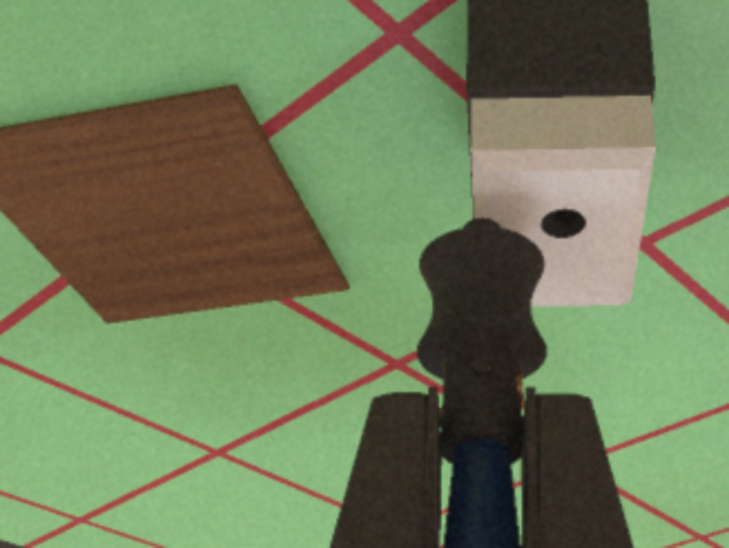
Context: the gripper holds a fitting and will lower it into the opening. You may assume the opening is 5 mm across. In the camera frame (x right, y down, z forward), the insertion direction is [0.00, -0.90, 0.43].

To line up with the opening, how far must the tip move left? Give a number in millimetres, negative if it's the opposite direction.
-8.9
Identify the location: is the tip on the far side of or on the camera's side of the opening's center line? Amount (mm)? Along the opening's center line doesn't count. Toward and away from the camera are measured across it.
far side, 0.6 mm
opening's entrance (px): [563, 223]
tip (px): [481, 230]
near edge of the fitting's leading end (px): [480, 217]
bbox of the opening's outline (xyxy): [540, 208, 586, 238]
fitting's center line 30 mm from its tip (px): [481, 474]
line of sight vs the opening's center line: 51.0°
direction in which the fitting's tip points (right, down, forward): [0.00, -0.90, 0.43]
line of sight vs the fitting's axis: 51.2°
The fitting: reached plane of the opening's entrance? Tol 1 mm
yes
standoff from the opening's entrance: 0.1 mm
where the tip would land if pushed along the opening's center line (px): [481, 229]
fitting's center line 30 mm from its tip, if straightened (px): [481, 474]
